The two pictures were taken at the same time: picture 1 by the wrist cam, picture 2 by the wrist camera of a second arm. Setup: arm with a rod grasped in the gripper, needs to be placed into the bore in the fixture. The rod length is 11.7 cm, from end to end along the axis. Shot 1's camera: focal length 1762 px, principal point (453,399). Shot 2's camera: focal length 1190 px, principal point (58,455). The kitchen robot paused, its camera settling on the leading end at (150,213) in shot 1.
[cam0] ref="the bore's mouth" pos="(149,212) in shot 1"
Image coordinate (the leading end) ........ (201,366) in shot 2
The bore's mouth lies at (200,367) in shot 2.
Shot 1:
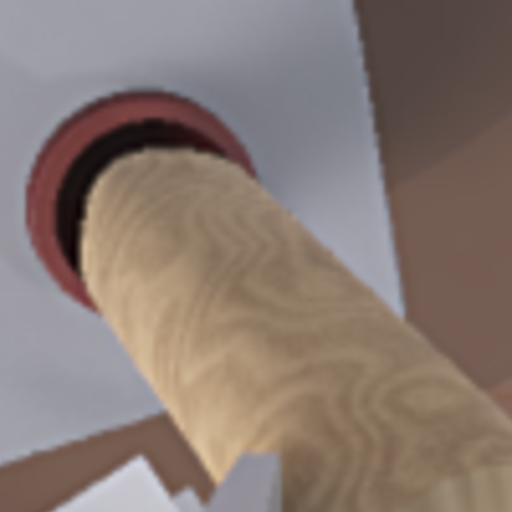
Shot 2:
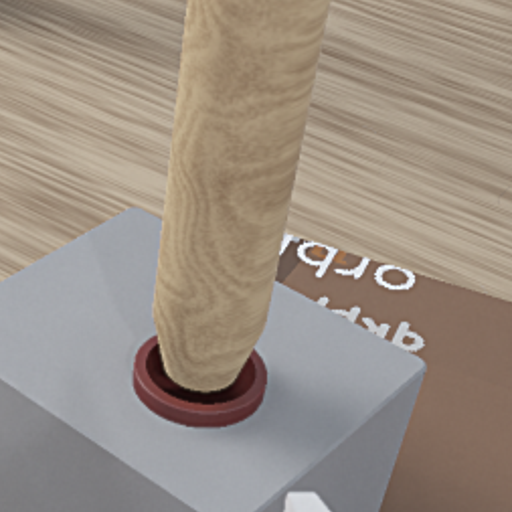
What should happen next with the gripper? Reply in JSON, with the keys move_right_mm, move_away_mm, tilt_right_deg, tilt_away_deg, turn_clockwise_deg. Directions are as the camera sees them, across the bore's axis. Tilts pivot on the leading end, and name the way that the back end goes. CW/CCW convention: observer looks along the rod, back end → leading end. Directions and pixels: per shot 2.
{"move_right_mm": 0.0, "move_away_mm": 0.0, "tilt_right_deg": 0, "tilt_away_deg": 0, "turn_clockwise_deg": 0}
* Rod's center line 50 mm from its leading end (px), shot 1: (256,336)
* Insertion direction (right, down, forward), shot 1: [-0.40, -0.39, 0.83]
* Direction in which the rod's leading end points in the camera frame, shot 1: [-0.40, -0.39, 0.83]
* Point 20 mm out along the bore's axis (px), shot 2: (210,304)
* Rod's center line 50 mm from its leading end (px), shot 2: (227,198)
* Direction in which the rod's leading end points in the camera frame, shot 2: [-0.03, 0.71, 0.70]
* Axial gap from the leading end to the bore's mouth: 0.2 mm
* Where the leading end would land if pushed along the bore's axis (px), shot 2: (201,367)
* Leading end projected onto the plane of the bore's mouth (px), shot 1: (149,212)
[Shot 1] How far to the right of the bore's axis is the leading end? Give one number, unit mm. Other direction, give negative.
0.0
